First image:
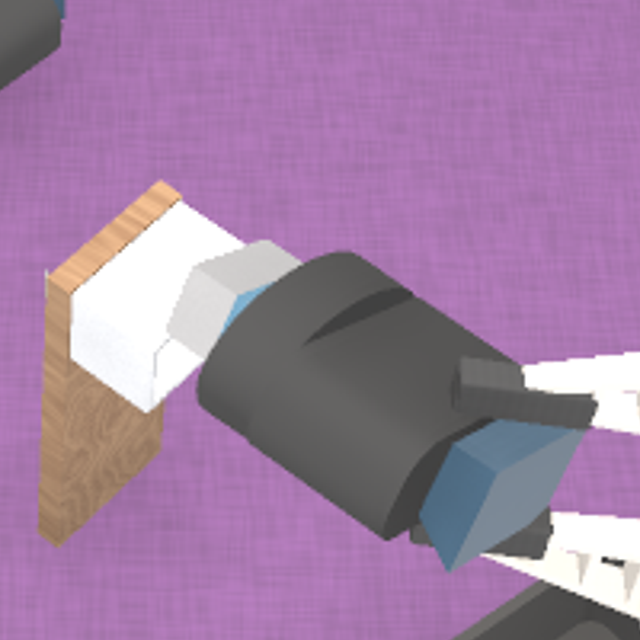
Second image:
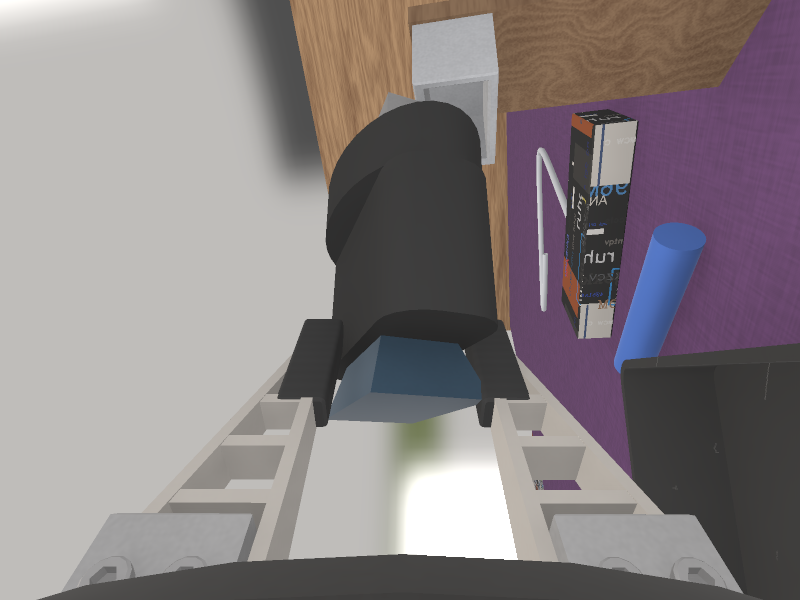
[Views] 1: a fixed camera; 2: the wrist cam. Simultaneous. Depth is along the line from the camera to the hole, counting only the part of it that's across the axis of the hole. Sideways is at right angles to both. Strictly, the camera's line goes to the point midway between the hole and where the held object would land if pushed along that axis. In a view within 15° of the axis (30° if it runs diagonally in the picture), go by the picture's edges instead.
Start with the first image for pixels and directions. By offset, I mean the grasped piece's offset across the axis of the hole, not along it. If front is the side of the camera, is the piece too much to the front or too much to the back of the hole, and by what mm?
Too much to the front, 12.8 mm.
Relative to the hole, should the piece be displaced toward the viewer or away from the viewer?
Away from the viewer
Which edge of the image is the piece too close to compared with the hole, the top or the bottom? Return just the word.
top
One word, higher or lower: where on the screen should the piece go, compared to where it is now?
lower
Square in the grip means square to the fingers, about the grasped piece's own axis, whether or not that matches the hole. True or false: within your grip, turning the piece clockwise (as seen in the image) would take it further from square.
True
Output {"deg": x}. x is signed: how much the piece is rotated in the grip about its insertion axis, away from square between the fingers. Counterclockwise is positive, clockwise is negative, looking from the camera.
{"deg": -20}
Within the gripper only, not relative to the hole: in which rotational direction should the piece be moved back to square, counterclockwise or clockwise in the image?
Counterclockwise
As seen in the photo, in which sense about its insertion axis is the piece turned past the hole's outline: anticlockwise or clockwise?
clockwise
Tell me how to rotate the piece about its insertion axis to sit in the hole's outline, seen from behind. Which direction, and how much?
Counterclockwise, 29 degrees
